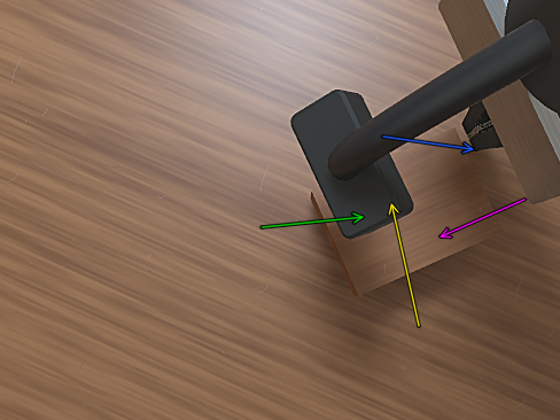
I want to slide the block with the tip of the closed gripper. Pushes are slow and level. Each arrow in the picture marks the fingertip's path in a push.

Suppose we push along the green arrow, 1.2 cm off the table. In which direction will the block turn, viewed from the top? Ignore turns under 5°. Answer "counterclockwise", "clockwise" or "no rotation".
no rotation
